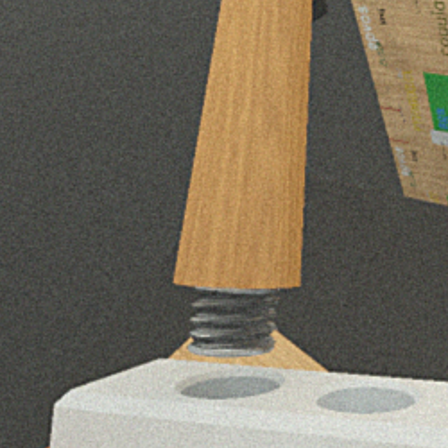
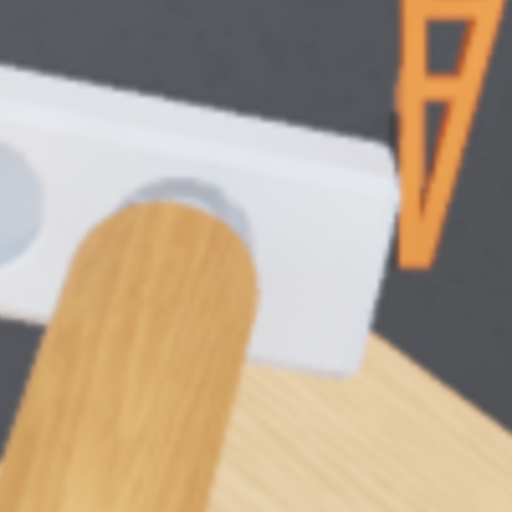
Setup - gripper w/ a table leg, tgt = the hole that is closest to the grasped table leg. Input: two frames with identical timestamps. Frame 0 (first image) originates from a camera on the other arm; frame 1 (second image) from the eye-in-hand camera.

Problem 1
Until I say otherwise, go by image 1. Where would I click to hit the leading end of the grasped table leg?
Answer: (231, 349)
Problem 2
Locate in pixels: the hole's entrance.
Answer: (232, 383)
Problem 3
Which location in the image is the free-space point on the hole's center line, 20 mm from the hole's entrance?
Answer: (239, 274)
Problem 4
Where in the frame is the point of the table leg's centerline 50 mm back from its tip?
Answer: (259, 91)
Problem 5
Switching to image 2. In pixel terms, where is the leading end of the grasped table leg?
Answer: (173, 253)
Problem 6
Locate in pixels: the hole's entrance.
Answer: (179, 249)
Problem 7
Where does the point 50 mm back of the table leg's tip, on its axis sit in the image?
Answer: (115, 452)
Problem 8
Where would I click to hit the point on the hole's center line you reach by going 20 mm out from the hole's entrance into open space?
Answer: (164, 305)
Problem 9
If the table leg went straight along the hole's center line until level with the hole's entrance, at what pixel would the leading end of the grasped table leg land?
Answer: (178, 236)
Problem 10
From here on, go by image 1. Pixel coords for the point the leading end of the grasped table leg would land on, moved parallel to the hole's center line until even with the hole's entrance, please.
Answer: (229, 385)
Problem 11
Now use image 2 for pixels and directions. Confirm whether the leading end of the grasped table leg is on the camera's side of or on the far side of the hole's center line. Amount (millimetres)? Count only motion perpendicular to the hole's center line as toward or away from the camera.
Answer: camera's side, 2 mm
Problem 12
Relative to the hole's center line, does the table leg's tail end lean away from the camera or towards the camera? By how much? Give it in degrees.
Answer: away, 3.1°
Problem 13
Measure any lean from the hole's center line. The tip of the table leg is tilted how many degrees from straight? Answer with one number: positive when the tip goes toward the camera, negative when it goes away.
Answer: +3.1°
